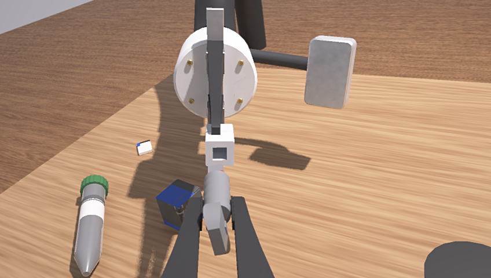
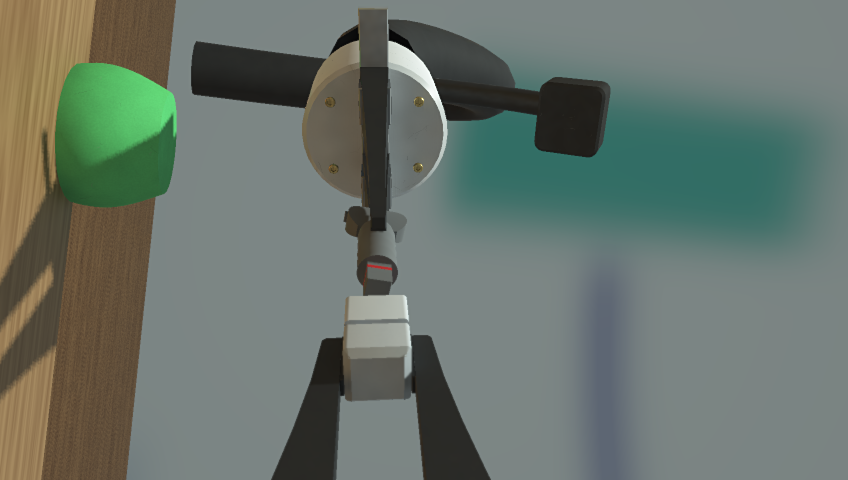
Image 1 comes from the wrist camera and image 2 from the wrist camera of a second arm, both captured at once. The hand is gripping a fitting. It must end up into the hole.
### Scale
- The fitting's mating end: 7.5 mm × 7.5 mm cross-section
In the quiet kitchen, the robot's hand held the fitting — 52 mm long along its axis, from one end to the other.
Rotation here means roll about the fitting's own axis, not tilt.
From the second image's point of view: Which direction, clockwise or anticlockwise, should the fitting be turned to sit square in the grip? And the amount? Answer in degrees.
12° anticlockwise
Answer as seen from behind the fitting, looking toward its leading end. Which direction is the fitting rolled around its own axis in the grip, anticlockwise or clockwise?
Anticlockwise
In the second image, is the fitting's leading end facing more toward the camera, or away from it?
Toward
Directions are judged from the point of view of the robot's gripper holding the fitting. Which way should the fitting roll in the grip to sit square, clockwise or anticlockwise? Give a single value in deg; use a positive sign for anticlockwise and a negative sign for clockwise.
-12
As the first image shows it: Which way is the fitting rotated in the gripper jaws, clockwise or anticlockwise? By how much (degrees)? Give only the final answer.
12° anticlockwise
